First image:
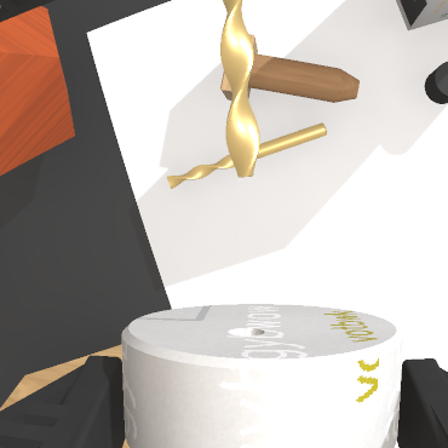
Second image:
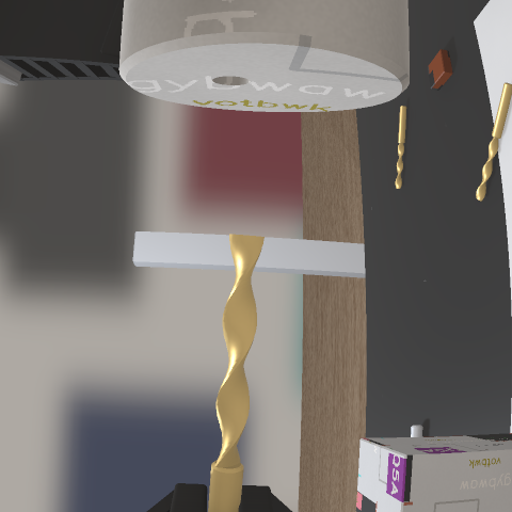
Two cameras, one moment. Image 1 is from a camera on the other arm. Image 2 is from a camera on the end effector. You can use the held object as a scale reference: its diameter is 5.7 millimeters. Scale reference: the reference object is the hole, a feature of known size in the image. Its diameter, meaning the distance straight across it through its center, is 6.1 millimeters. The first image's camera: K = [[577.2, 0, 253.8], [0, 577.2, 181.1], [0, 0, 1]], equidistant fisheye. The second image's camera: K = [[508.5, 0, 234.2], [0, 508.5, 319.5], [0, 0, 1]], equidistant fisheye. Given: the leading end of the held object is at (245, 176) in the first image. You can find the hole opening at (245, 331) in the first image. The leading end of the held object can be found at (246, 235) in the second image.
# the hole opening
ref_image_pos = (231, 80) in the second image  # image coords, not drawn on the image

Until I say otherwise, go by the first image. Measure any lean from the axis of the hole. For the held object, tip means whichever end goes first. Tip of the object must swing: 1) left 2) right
1

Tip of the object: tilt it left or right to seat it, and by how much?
Left by 5°

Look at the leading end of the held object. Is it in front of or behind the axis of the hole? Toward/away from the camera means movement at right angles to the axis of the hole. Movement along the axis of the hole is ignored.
Behind

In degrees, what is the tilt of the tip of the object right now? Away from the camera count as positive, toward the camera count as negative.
+3°
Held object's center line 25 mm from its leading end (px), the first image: (235, 31)
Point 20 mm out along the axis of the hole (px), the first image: (246, 209)
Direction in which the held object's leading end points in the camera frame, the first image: [0.07, 1.00, 0.00]
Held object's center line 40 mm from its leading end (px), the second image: (227, 466)
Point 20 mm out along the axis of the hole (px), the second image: (227, 201)
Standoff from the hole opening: 25 mm
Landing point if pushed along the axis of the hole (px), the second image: (252, 81)
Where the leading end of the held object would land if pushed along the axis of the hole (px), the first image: (244, 327)

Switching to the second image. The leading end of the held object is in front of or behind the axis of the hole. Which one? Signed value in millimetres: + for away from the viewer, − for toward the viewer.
0
